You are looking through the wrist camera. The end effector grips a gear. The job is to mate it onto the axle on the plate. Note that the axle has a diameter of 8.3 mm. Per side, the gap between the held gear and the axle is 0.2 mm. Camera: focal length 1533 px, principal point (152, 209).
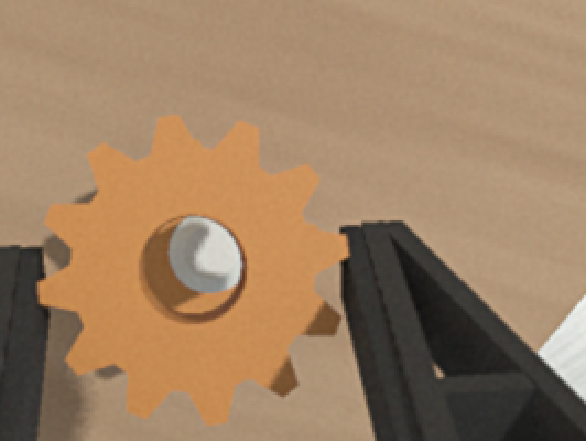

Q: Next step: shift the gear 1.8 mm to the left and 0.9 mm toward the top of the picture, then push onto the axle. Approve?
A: Not yet. That move goes the wrong way. Shift the gear 1.8 mm to the right and 0.9 mm toward the top of the picture. Then slide it straight on.
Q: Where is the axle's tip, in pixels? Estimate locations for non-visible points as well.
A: (210, 252)
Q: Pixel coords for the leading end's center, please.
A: (192, 265)
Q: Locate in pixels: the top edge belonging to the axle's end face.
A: (210, 225)
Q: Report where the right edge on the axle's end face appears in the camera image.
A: (236, 252)
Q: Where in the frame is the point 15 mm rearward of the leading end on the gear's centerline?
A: (192, 269)
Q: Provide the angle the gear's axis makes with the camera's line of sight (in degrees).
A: 1°
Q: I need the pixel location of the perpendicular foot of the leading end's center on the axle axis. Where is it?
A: (212, 254)
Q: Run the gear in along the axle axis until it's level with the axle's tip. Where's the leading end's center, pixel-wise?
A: (192, 261)
